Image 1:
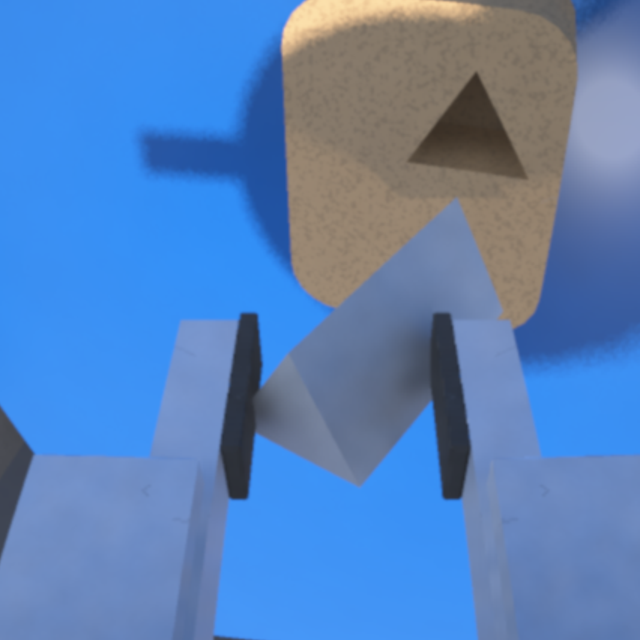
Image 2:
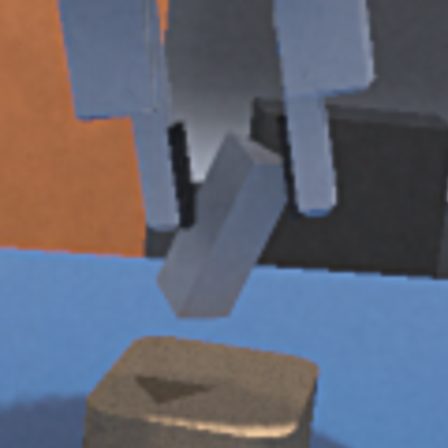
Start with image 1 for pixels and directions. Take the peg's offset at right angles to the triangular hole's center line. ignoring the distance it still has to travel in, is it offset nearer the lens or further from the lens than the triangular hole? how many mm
further from the lens, 12 mm

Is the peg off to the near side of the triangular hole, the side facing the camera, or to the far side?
far

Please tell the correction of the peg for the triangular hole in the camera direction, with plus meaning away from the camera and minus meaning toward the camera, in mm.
-12 mm

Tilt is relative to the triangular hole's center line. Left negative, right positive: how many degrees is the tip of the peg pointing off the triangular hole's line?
19°

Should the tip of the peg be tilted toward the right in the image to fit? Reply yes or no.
no
